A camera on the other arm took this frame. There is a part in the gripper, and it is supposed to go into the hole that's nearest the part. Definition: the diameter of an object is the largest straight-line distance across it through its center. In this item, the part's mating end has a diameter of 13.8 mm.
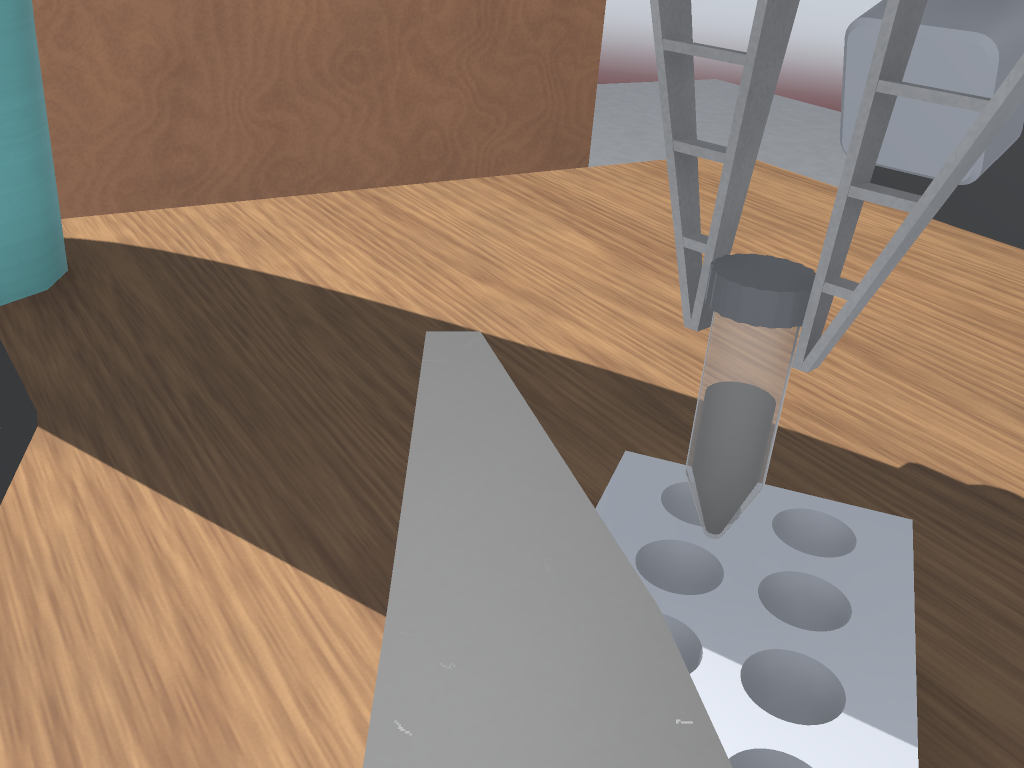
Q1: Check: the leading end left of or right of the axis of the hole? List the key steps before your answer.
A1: Leading end at (713, 533), hole at (679, 566)
Gap along the axis ≈ 10.3 mm
Pushed straight in, it lands at (703, 578)
Its miss has a component of 26.3 px right
Scale that way ≈ 5.48 px/mm
Offset = 26.3 / 5.48 = 4.8 mm
So: right
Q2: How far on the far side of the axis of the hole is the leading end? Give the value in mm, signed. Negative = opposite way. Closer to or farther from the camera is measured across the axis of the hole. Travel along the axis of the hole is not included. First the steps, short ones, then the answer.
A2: Leading end at (713, 533), hole at (679, 566)
Gap along the axis ≈ 10.3 mm
Pushed straight in, it lands at (703, 578)
Its miss has a component of 6.6 px closer to the camera
Scale that way ≈ 3.21 px/mm
Offset = 6.6 / 3.21 = 2.1 mm
So: -2.1
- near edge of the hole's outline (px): (673, 593)
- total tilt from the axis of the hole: 0 degrees
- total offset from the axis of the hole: 5.2 mm
